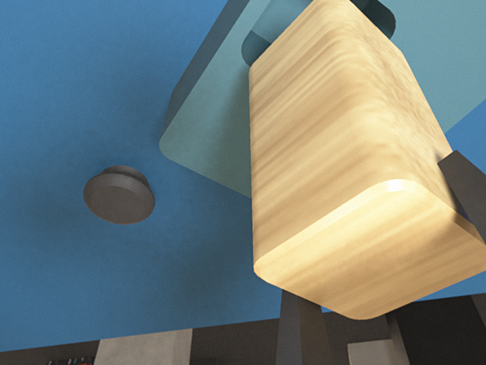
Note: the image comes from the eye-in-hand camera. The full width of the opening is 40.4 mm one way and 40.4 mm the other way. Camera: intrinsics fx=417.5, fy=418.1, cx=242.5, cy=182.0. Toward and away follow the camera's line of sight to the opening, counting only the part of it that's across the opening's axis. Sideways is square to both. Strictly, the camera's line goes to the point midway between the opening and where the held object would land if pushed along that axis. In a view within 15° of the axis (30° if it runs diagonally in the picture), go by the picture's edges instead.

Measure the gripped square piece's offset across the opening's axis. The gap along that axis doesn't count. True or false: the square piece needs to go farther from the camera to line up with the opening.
False
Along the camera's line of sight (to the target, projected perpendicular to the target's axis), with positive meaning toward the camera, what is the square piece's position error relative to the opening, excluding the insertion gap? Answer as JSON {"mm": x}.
{"mm": -3}
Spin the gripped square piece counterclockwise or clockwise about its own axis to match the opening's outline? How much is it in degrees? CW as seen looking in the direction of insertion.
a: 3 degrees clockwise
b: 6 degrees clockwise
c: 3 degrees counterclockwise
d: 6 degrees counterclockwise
d
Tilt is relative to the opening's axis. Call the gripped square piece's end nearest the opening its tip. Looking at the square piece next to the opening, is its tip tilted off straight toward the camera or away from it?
Its tip is tilted off toward the camera.
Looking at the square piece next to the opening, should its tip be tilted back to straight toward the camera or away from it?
Its tip should be tilted back away from the camera.
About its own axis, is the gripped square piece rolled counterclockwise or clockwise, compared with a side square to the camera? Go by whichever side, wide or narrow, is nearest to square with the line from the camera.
Counterclockwise
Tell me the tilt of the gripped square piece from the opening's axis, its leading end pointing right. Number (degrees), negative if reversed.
2
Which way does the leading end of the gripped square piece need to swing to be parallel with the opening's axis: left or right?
Left
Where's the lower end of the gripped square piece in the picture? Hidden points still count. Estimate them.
x=325, y=67
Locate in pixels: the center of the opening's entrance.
x=316, y=39
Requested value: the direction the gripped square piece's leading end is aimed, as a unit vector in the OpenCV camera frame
[0.00, -0.73, 0.68]
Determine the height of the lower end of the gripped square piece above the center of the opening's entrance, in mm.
13 mm
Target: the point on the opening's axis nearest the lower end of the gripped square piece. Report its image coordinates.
x=322, y=57
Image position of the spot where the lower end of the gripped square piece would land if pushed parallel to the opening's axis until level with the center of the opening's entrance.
x=319, y=49
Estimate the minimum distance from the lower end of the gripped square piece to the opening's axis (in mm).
3 mm
